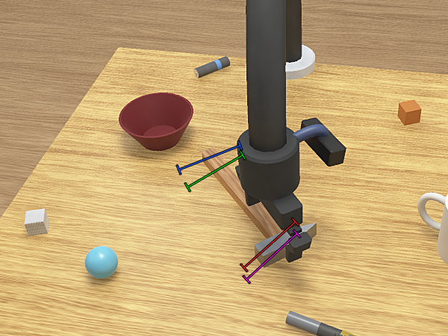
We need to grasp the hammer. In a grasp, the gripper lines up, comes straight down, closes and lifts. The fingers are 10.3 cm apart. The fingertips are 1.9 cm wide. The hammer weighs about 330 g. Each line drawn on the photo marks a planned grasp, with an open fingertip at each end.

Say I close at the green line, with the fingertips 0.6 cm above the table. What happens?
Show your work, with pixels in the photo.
Open fingertips: (187, 187) and (242, 155)
Way in: clear.
The fingers overlap it by 1.2 cm from their tips.
Width at the pads: 2.2 cm
Once gripped, the pads press on it about 5° from head-on.
Weight: about 330 g
Center of mass: (276, 237), 16.9 cm horizontally from the middle of where it's gripped
That's more twist than the pads can resist.
Answer: It swings in the fingers, since they grip too far from its center of mass.
